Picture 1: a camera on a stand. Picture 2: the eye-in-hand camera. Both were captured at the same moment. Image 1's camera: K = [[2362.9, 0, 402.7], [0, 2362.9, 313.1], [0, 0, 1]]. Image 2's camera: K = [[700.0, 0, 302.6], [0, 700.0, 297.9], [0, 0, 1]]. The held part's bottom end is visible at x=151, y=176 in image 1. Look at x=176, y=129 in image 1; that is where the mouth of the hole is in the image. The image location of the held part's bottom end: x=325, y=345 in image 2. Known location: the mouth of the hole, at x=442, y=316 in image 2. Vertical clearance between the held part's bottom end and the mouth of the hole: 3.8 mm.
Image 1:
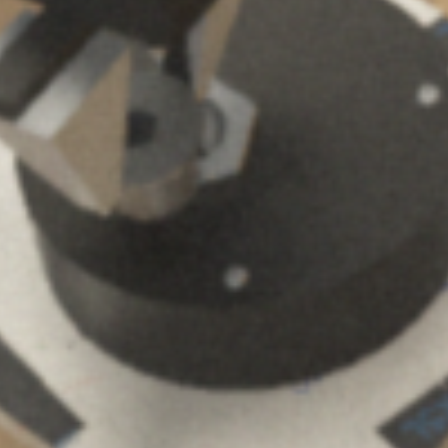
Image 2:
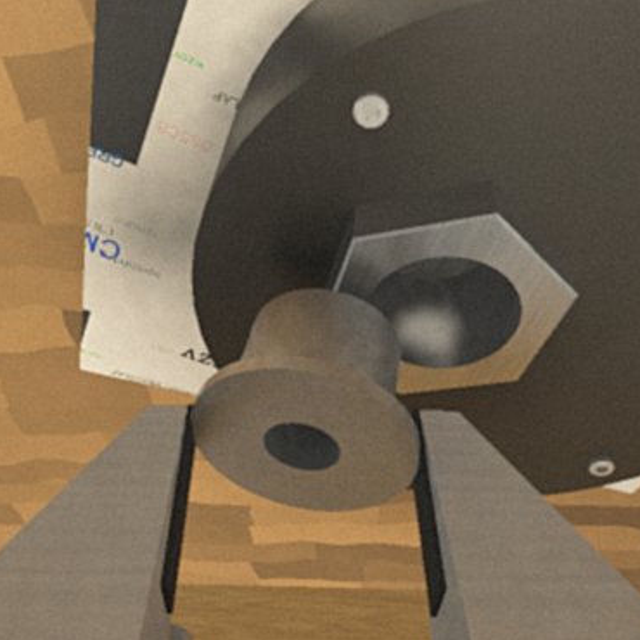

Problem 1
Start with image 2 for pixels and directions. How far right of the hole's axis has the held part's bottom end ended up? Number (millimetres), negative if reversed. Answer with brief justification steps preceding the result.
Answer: Leading end at x=325, y=345, hole at x=442, y=316
Gap along the axis ≈ 3.8 mm
Pushed straight in, it lands at x=327, y=326
Its miss has a component of 114.7 px left
Scale that way ≈ 6.86 px/mm
Offset = 114.7 / 6.86 = 16.7 mm
Answer: -16.7

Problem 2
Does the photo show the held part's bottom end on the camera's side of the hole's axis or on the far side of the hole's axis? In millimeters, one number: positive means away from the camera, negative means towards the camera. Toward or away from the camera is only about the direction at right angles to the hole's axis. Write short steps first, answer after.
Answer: Image 2: leading end at x=325, y=345, hole at x=442, y=316
Image 1: leading end at x=151, y=176, hole at x=176, y=129
Let g be the gap along the axis, d the offset away from image 2's camera, and s the offset to the right in image 2
s ≈ -16.7 mm
In image 2 it looks 2.9 mm out along the axis: 0.69 g + 0.72 d + 0.08 s = 2.9
In image 1 it looks -8.8 mm out along the axis: 0.66 g - 0.42 d + 0.62 s = -8.8
Solving: g = 3.8 mm, d = 2.3 mm
Answer: 2.3

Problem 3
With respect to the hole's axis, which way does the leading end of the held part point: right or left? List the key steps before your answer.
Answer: Leading end at x=325, y=345
10 mm back along its center line: x=313, y=398
If it were straight, that would be at x=321, y=398
The difference has a component of 7.9 px left
At about 7.39 px/mm, that's 7.9 / 7.39 = 1.1 mm
Its rear end leans asin(1.1 / 10) = 6° that way, so its leading end points right
Answer: right
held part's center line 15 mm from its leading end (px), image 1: x=137, y=136
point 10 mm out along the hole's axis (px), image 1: x=170, y=99
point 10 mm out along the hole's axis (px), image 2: x=446, y=368
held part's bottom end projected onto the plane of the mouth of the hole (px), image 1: x=153, y=187

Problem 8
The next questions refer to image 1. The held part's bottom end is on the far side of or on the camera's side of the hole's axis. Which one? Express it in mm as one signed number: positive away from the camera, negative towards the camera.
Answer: -15.0
